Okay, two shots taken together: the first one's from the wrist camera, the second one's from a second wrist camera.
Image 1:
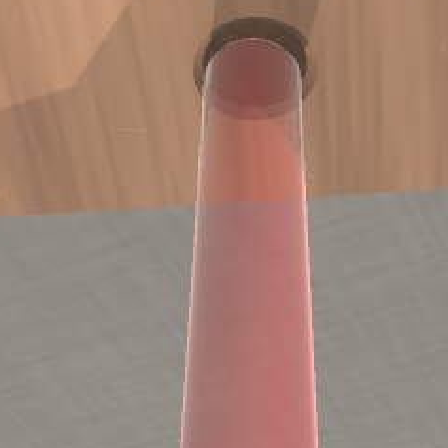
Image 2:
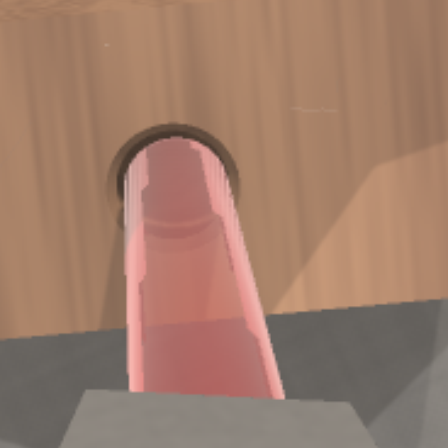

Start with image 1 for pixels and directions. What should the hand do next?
It's lined up and straight, so push it straight in.
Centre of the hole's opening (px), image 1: [254, 70]
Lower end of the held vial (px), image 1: [252, 74]
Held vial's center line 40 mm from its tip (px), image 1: [249, 396]
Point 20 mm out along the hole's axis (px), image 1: [254, 205]
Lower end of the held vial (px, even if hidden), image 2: [175, 185]
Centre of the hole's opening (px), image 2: [173, 188]
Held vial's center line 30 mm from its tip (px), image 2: [194, 321]
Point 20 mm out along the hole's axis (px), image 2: [184, 272]
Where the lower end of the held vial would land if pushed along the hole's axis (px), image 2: [175, 184]
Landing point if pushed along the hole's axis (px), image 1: [252, 73]
